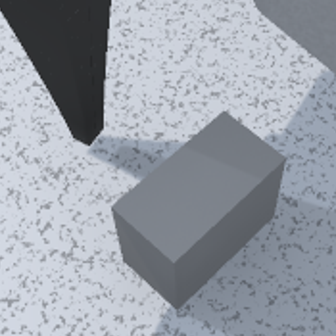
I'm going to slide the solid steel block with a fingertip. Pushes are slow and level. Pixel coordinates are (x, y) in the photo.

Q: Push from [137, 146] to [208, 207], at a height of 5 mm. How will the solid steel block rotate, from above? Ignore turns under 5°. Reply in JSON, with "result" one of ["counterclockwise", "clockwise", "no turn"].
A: {"result": "clockwise"}
